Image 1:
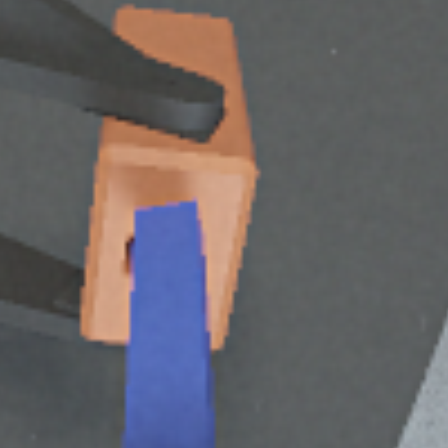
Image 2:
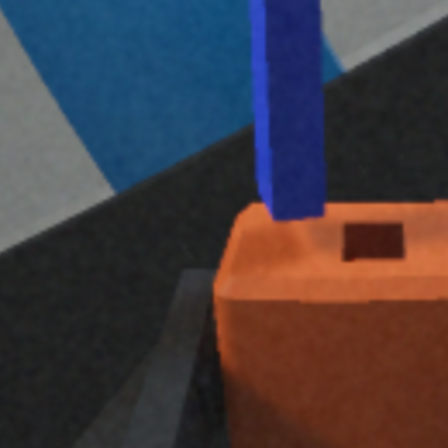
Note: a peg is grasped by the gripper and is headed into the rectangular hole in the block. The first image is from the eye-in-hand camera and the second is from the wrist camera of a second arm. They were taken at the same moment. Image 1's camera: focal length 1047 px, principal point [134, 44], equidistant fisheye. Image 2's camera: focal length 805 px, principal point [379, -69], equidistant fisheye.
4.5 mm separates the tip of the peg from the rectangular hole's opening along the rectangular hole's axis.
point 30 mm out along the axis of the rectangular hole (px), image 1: [157, 380]
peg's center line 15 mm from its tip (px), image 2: [286, 89]
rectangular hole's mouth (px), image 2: [373, 240]
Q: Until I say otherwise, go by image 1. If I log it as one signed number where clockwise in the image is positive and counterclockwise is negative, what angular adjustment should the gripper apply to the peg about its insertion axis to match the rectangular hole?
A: 18°
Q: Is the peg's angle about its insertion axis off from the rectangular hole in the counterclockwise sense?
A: Yes.
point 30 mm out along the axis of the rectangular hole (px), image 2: [371, 1]
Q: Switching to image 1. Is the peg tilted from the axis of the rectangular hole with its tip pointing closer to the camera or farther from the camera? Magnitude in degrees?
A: 0 degrees
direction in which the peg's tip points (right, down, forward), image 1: [0.02, -0.38, 0.93]
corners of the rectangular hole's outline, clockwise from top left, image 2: [343, 222], [402, 221], [407, 260], [341, 261]
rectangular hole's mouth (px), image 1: [158, 258]
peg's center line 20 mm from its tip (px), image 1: [170, 299]
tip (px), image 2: [291, 206]
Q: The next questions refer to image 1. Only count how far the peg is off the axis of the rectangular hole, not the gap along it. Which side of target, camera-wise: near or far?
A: Near.
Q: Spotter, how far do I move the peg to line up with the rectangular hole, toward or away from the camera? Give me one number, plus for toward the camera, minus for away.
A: -9.8 mm
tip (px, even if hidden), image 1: [169, 220]
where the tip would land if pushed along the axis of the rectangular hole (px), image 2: [292, 239]
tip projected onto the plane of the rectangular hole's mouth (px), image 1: [169, 205]
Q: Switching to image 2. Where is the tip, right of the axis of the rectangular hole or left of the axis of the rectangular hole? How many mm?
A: 9.9 mm left
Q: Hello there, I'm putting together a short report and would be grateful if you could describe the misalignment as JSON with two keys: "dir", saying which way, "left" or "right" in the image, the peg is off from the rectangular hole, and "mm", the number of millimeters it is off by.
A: {"dir": "left", "mm": 9.9}
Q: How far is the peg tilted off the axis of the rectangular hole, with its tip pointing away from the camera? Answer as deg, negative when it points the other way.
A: 0
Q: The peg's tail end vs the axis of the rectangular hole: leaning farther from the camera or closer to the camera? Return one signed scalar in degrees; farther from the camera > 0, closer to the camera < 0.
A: 0
